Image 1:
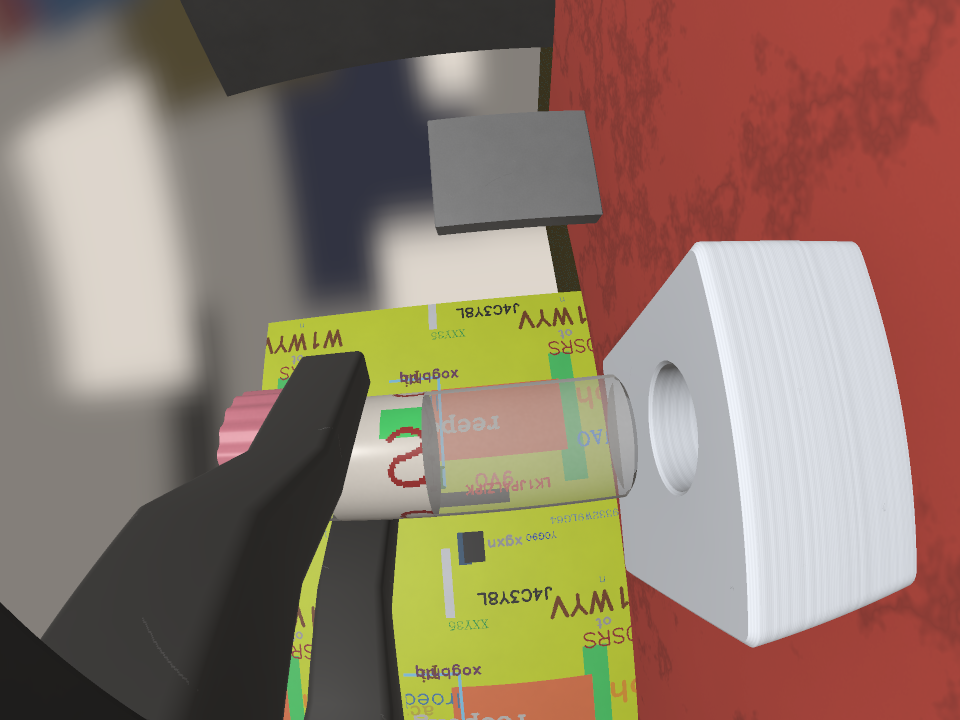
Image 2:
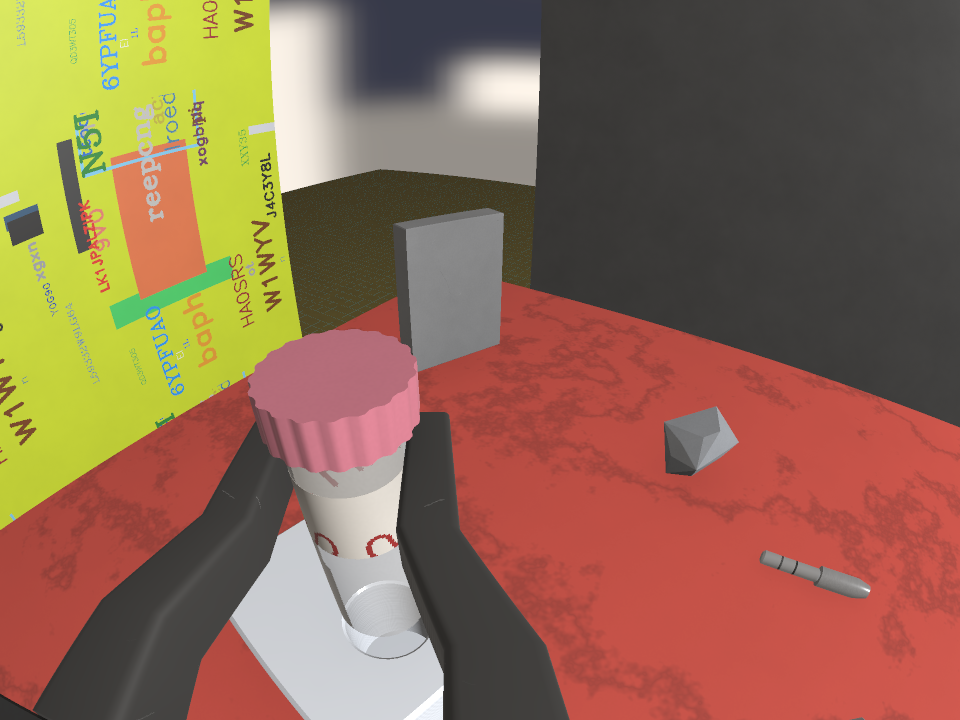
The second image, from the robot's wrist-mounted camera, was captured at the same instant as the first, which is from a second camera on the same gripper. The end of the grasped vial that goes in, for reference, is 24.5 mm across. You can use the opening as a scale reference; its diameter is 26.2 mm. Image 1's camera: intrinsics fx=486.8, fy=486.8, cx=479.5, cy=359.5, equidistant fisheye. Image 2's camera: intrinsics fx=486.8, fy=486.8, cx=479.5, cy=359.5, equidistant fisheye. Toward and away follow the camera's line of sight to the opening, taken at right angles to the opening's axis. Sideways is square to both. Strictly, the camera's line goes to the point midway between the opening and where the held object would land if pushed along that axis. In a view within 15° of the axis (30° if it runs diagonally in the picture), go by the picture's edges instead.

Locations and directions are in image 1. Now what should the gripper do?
It's lined up and straight, so guide it straight in.
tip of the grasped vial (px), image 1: (621, 435)
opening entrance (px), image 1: (670, 428)
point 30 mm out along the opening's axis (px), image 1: (524, 445)
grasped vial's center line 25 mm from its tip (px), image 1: (495, 448)
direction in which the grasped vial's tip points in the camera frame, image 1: [1.00, -0.09, -0.01]
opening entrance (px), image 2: (387, 618)
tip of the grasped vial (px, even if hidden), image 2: (382, 600)
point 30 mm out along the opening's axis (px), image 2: (372, 561)
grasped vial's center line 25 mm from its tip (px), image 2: (368, 548)
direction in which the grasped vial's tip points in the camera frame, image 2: [-0.01, 0.86, 0.52]
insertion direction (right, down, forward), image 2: [-0.01, 0.86, 0.52]
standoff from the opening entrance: 11 mm
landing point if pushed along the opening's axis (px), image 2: (387, 618)
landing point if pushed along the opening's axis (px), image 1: (670, 428)
